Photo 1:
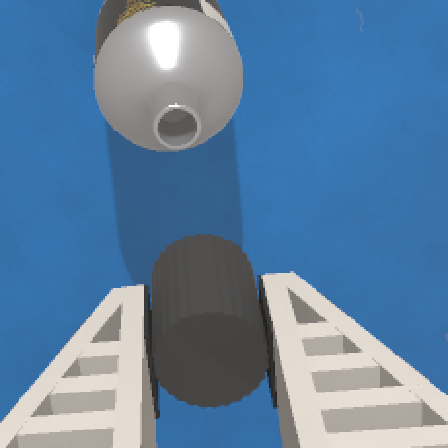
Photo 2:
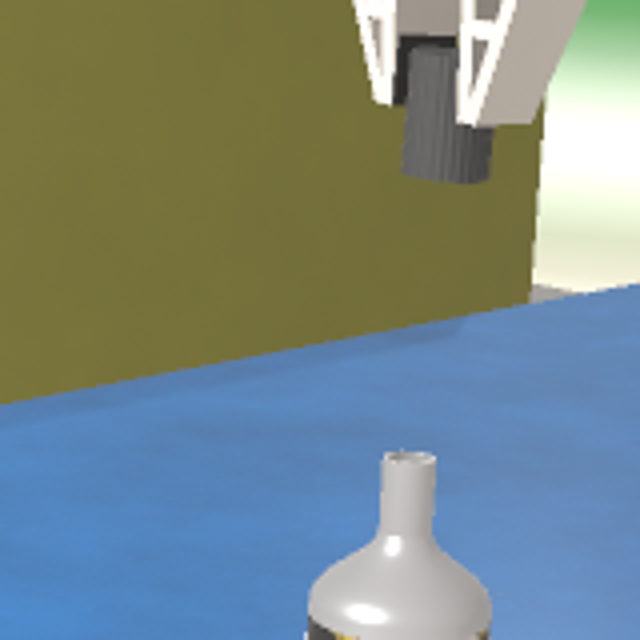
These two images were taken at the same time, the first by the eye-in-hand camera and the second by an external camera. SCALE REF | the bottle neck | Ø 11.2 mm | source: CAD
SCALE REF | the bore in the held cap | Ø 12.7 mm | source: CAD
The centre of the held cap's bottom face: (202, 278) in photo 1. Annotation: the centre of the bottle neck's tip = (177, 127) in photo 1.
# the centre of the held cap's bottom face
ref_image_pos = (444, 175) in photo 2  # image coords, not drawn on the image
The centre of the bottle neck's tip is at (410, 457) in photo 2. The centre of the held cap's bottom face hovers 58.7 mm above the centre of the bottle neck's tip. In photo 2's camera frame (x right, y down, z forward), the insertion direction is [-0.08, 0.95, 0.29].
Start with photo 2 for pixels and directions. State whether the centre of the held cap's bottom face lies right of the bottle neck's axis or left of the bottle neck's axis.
right
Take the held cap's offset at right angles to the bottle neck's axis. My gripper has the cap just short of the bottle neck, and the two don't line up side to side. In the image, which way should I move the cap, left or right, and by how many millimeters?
Left, 3.4 mm
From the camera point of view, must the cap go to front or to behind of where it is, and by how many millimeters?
To front, 3.4 mm
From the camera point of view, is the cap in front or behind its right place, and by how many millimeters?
Behind, 3.4 mm
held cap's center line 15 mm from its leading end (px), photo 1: (207, 326)
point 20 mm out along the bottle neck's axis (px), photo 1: (183, 163)
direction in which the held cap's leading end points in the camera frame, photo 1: [0.01, -0.42, 0.91]
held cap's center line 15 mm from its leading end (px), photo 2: (451, 100)
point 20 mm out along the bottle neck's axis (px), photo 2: (416, 363)
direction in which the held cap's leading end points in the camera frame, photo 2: [-0.10, 0.94, 0.31]
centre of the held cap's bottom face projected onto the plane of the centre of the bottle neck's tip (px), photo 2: (426, 454)
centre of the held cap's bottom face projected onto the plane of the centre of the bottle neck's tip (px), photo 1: (179, 146)
